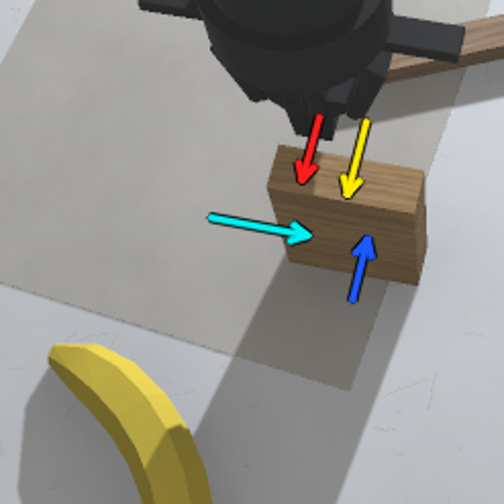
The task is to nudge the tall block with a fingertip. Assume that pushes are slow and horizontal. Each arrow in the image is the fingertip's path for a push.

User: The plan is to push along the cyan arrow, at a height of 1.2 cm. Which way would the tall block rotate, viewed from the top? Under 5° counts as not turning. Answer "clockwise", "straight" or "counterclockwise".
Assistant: straight
